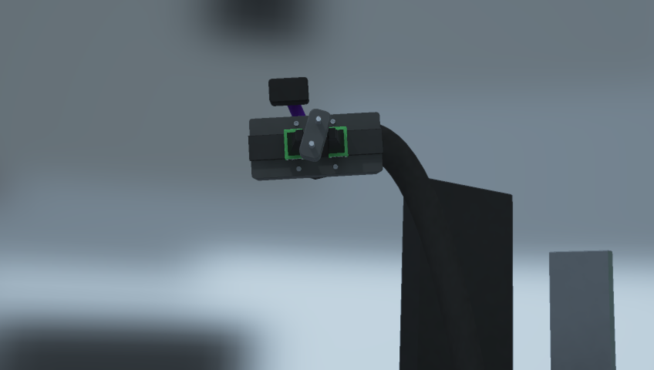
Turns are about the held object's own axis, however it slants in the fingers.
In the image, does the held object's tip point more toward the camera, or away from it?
Toward
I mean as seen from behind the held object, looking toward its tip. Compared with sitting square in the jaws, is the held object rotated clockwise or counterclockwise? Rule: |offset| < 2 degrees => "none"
Counterclockwise
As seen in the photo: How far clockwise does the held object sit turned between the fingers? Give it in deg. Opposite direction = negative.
+18.9
